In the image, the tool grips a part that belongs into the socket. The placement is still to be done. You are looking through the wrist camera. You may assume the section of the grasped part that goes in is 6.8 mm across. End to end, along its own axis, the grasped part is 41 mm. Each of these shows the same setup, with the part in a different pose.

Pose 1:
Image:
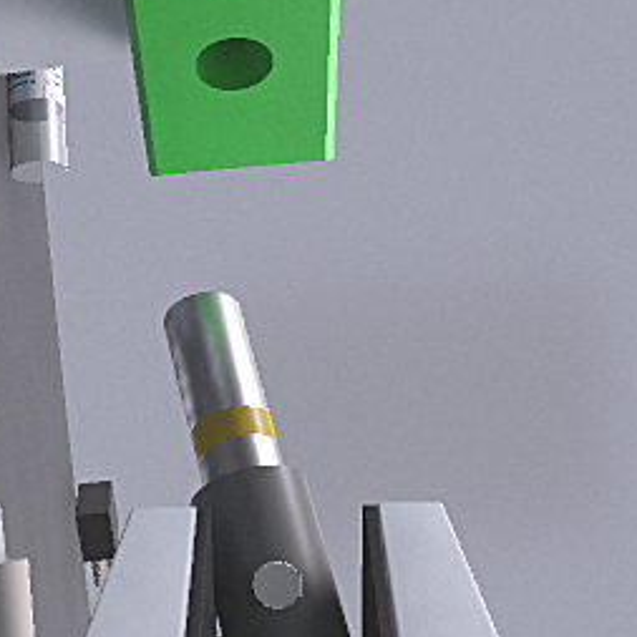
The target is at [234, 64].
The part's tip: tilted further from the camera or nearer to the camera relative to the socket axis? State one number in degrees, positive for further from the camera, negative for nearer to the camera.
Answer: 0
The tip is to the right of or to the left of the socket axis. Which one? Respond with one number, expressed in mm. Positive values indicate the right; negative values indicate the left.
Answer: -5.2
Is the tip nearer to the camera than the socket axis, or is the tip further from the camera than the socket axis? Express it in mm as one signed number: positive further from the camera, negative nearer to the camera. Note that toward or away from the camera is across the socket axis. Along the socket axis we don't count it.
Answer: 0.9
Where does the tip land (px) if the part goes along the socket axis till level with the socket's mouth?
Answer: [181, 76]
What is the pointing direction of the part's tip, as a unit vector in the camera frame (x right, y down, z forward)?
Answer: [-0.25, -0.91, 0.32]
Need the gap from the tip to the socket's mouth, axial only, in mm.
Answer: 28.1

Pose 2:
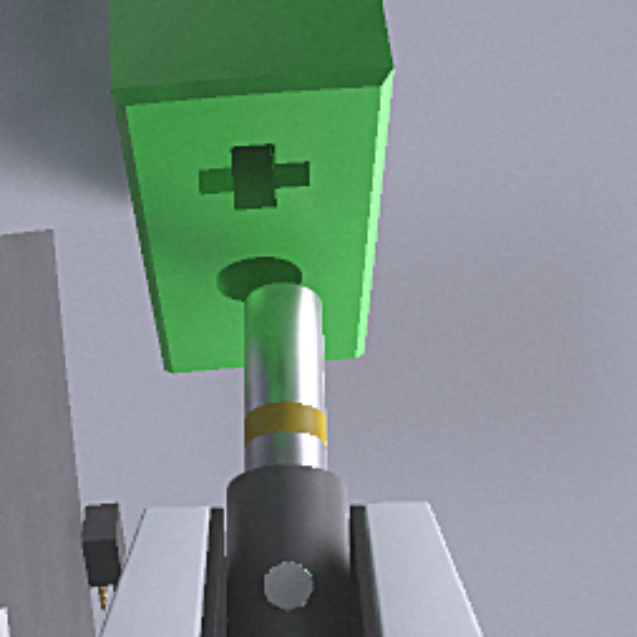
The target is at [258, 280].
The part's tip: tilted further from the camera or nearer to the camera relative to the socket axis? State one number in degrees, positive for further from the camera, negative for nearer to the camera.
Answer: 3
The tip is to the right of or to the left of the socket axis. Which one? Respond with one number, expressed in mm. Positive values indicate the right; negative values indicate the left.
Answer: 1.9
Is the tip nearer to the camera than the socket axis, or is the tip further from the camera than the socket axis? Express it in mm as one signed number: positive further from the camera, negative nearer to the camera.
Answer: -0.1
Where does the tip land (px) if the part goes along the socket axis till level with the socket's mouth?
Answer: [280, 277]
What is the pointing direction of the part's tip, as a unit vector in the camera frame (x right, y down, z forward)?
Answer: [-0.03, -0.94, 0.33]
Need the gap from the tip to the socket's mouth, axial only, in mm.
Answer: 2.6

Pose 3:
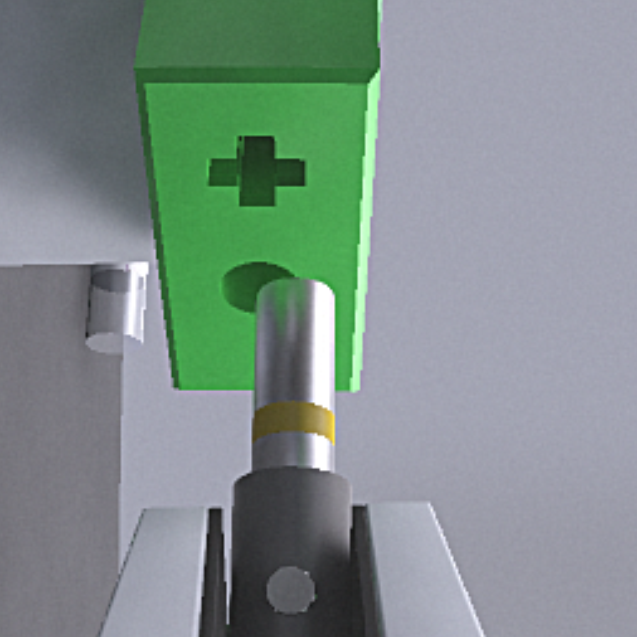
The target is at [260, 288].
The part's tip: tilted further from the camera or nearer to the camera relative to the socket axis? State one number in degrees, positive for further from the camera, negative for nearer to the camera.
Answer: -11
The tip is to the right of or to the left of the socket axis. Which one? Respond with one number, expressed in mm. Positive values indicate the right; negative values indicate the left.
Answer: 3.3
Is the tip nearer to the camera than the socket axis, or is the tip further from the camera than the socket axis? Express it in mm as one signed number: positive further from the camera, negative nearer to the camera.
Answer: -10.0
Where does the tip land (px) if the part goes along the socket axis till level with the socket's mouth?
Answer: [297, 217]
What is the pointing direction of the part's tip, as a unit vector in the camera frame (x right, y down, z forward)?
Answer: [0.00, -0.96, 0.29]
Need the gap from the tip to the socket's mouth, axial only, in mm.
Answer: 9.5

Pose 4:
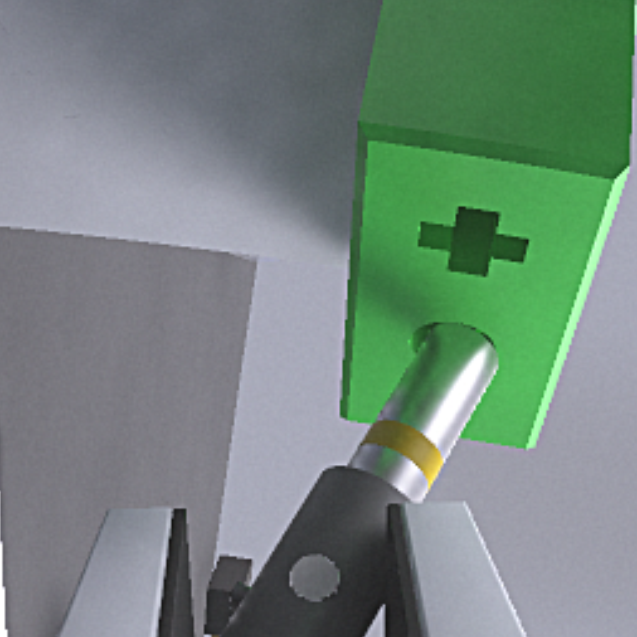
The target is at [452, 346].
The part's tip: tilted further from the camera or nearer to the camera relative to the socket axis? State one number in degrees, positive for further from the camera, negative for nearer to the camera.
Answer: 4
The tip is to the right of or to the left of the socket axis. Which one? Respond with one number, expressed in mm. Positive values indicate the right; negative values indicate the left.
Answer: 1.1
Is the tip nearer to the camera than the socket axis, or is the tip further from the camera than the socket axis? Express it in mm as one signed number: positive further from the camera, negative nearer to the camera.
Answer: -1.8
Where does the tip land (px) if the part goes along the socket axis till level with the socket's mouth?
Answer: [466, 337]
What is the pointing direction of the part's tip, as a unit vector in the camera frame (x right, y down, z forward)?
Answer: [0.47, -0.80, 0.37]
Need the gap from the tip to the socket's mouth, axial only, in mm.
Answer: 1.2

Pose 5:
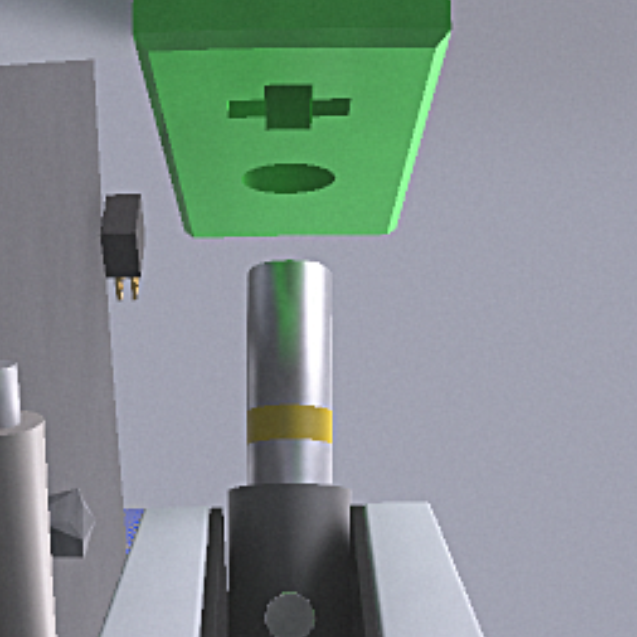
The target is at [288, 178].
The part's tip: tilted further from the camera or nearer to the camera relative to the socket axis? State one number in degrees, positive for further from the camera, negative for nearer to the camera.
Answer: 1
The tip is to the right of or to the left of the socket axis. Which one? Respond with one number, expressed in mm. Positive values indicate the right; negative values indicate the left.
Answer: 0.0
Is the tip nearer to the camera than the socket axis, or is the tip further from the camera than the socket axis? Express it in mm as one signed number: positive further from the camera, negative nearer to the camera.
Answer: 0.0
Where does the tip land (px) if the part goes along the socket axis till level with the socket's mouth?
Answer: [287, 178]
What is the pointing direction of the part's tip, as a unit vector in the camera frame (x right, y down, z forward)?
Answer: [0.00, -1.00, 0.03]
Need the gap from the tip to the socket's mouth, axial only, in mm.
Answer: 7.9

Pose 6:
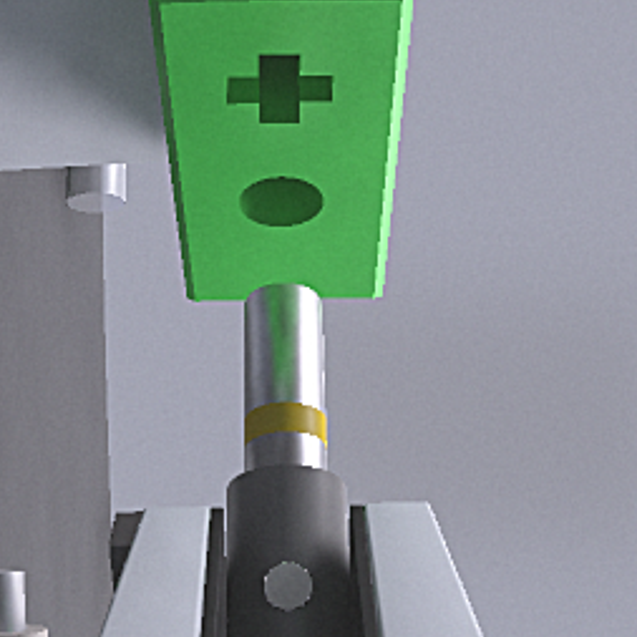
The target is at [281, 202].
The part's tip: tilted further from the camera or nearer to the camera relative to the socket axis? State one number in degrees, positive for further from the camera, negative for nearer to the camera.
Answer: 0
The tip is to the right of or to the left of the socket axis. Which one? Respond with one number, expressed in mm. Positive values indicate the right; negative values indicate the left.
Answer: 0.0
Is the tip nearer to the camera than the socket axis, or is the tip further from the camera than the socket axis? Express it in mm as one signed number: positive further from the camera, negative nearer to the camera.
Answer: 0.0
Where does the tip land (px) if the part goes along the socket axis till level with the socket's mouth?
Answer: [281, 202]
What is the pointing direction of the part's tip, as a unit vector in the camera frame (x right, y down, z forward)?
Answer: [-0.03, -0.94, 0.33]
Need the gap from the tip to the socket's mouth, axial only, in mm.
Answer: 10.9
